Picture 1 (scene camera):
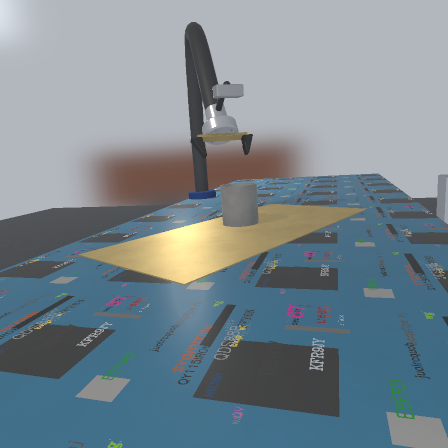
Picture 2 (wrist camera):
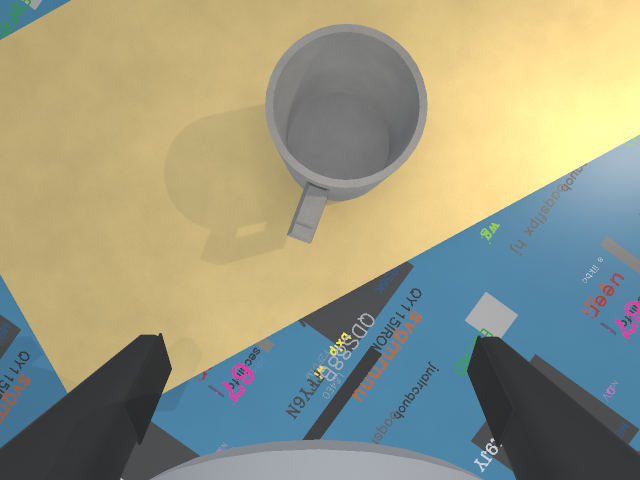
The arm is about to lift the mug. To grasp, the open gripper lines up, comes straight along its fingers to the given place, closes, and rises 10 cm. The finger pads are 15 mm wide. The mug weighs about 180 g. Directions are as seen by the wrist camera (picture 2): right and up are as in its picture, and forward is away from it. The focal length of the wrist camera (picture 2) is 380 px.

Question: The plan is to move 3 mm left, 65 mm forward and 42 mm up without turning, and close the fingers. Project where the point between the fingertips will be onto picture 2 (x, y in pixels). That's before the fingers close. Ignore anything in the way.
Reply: (314, 221)

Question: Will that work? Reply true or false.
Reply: false
